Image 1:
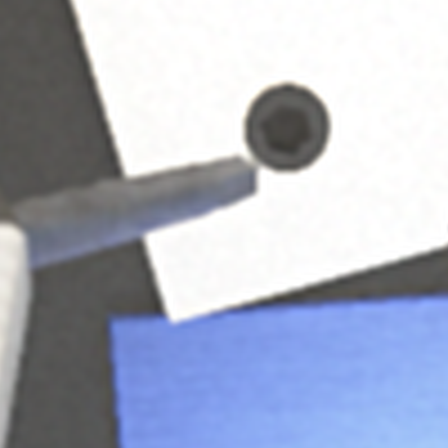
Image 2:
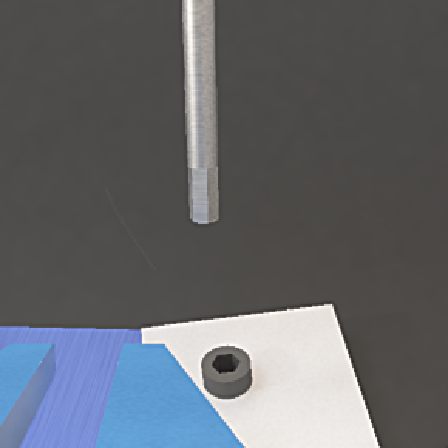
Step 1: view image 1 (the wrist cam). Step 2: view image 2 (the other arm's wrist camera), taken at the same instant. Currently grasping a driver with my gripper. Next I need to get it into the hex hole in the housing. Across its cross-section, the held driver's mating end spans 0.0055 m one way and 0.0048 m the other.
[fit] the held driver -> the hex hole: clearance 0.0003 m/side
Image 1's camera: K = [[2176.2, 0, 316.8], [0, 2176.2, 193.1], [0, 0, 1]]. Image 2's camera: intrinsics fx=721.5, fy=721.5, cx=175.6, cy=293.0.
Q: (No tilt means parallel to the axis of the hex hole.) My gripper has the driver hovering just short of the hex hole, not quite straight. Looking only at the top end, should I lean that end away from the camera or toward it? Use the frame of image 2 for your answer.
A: Toward the camera.
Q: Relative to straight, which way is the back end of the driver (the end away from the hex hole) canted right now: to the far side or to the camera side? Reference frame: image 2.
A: Far side
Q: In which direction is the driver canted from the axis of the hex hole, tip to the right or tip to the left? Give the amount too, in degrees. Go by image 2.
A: Left, 5 deg
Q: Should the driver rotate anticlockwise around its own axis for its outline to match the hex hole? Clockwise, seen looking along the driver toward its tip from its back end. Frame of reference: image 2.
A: Yes
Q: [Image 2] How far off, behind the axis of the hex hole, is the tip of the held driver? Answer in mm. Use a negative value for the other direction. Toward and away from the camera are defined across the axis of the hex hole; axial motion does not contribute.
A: 4.3
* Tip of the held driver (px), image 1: (239, 179)
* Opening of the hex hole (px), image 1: (286, 130)
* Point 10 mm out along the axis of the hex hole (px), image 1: (284, 137)
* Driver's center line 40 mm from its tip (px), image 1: (44, 229)
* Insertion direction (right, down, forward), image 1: [0.01, -0.11, 0.99]
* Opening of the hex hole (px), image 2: (225, 363)
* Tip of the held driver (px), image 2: (204, 220)
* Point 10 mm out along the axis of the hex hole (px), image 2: (222, 329)
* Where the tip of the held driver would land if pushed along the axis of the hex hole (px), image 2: (219, 349)
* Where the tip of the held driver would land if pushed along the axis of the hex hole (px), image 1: (253, 148)
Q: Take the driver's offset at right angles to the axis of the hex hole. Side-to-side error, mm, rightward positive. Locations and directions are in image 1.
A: -3.8 mm
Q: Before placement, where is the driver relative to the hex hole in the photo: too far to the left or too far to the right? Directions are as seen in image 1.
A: It's too far to the left.
